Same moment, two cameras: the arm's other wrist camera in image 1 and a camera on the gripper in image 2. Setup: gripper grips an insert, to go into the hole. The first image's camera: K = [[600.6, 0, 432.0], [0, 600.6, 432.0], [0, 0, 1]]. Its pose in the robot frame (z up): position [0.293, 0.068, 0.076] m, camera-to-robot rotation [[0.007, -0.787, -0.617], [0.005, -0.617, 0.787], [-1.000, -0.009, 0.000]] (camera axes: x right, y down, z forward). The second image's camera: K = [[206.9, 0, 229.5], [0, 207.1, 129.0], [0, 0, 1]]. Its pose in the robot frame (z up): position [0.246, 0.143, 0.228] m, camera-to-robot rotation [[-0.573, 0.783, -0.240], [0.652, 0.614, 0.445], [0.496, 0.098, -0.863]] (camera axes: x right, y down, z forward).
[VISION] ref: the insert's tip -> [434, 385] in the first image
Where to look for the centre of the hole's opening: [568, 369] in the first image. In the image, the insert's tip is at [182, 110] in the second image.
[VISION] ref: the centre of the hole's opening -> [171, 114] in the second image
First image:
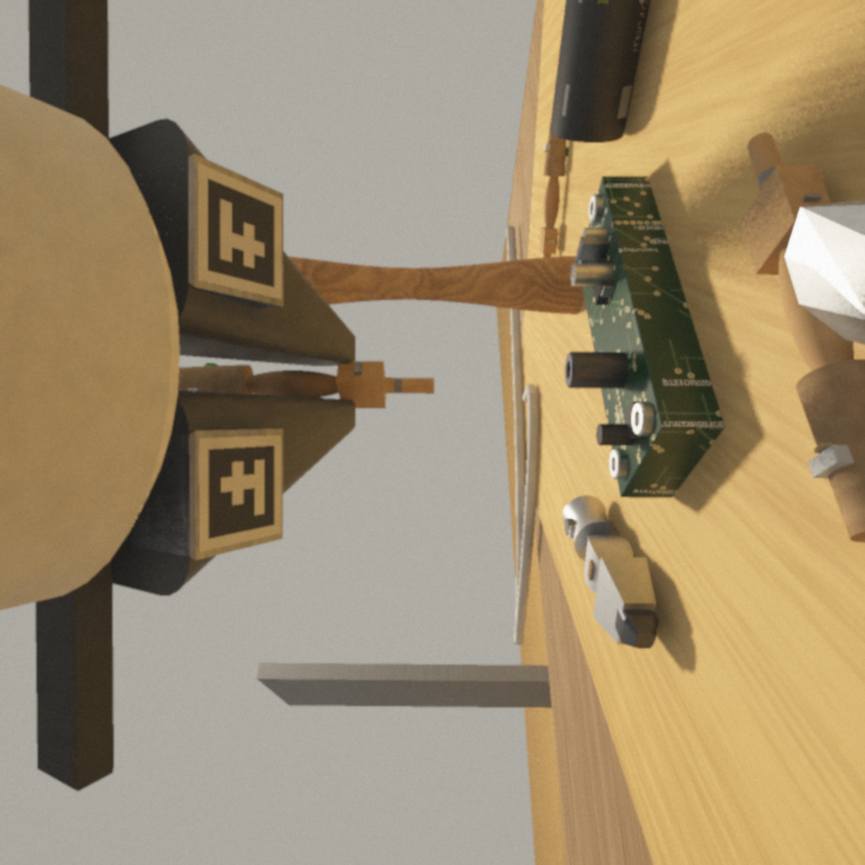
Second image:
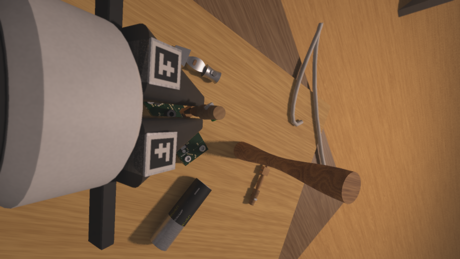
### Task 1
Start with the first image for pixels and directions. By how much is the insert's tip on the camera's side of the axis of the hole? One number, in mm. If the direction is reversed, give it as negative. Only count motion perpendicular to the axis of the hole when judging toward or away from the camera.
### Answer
0

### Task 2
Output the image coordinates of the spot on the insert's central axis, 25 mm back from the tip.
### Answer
[322, 384]

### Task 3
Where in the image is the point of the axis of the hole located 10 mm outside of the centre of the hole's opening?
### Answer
[523, 369]

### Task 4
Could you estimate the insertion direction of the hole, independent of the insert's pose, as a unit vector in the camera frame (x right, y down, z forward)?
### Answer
[1.00, 0.01, 0.00]

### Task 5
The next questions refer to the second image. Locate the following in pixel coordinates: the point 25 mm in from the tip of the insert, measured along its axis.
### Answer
[194, 111]

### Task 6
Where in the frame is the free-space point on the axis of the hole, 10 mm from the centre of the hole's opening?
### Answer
[174, 114]

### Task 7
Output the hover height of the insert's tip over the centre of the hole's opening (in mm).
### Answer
30

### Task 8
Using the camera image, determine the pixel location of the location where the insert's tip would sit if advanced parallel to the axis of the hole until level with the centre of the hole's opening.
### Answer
[172, 109]

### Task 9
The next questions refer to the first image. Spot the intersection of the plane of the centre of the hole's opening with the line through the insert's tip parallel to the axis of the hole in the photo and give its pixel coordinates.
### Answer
[567, 387]

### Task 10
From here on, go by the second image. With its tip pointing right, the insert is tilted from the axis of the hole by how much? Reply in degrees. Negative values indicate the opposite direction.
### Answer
0.0
